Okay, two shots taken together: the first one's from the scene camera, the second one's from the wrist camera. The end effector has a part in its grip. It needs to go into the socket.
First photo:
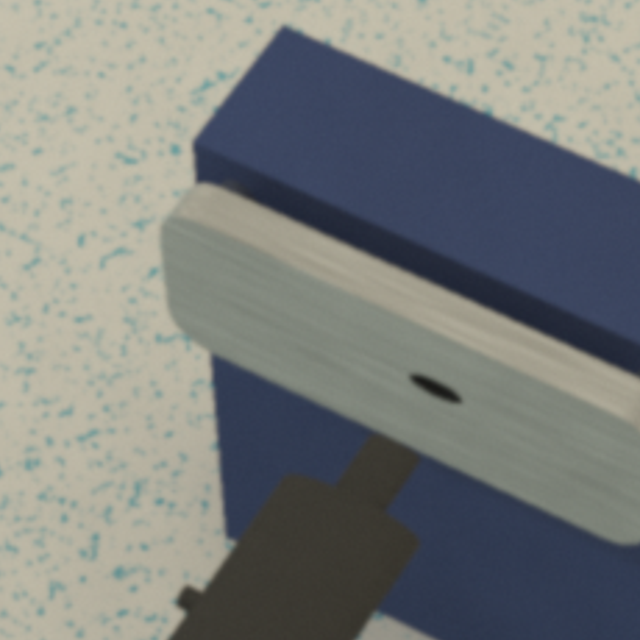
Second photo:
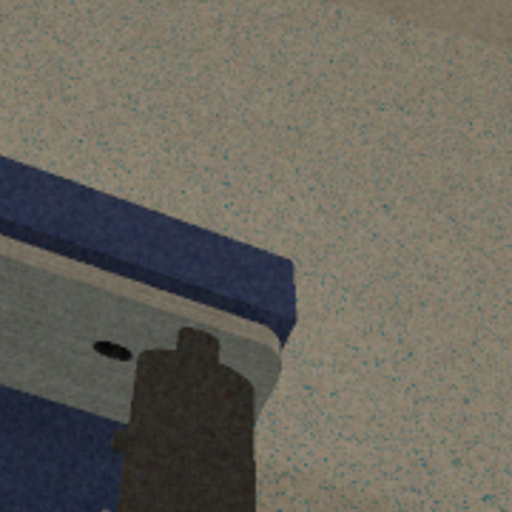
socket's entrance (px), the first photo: [435, 388]
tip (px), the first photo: [396, 446]
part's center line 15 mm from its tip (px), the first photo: [327, 546]
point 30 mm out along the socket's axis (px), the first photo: [309, 570]
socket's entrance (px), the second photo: [113, 351]
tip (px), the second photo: [199, 336]
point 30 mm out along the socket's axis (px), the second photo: [94, 461]
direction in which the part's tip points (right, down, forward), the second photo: [0.04, -0.69, 0.72]
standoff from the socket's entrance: 24.0 mm
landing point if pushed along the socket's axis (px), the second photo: [204, 254]
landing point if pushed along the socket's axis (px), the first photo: [501, 295]
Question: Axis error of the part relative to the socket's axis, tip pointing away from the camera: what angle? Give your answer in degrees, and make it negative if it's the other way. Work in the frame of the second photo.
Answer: -0.2
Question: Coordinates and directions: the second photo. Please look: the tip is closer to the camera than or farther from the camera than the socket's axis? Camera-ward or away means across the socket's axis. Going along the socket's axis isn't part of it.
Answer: closer
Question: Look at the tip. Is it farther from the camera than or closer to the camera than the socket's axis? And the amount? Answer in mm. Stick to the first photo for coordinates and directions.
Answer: 25.2 mm closer
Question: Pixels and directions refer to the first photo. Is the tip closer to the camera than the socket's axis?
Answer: yes
